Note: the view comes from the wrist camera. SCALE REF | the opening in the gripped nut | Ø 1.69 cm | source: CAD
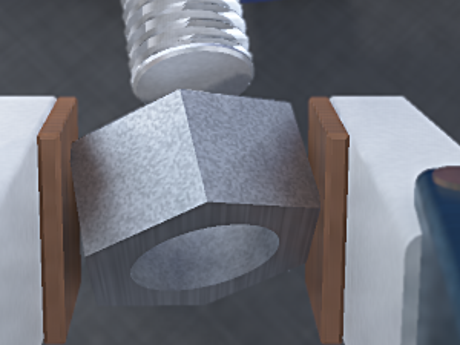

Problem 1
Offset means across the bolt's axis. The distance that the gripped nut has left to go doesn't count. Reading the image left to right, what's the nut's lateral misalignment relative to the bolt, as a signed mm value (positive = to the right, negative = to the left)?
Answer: -2.9 mm
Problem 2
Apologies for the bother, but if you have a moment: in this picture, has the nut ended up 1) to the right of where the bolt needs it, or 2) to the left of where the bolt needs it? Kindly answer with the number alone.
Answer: 2
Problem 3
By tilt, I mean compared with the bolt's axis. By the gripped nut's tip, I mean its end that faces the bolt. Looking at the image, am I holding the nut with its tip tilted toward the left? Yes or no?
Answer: Yes
